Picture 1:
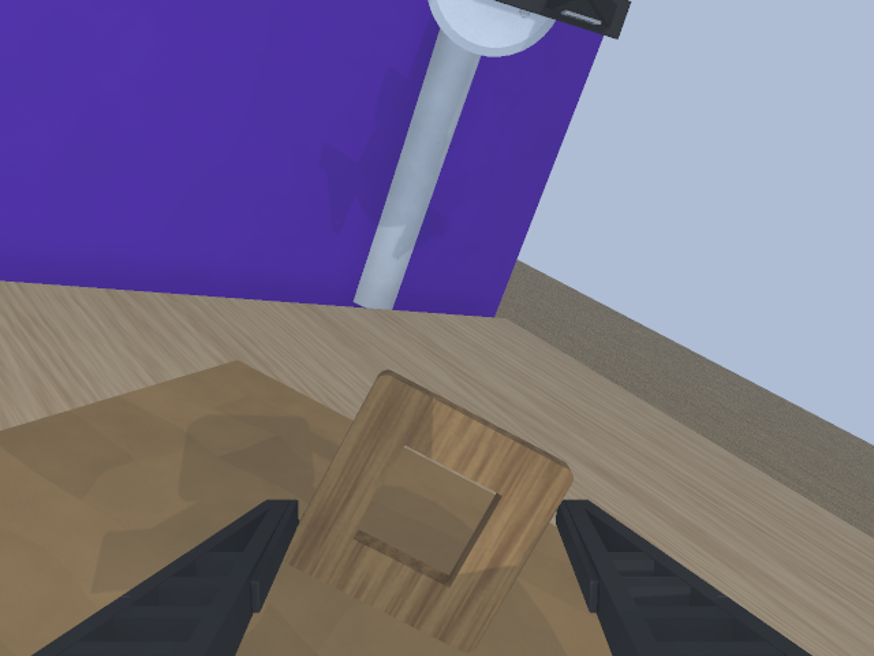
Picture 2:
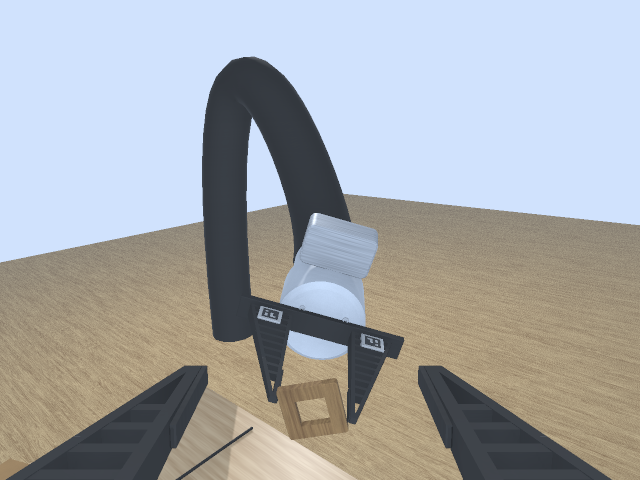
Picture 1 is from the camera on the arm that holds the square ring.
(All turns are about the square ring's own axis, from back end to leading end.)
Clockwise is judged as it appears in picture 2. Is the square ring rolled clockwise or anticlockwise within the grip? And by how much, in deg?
28° anticlockwise

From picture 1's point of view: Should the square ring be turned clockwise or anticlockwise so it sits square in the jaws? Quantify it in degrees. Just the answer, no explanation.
28° anticlockwise

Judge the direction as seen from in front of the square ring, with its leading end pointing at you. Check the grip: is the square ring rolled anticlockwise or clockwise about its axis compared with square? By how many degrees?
28° anticlockwise
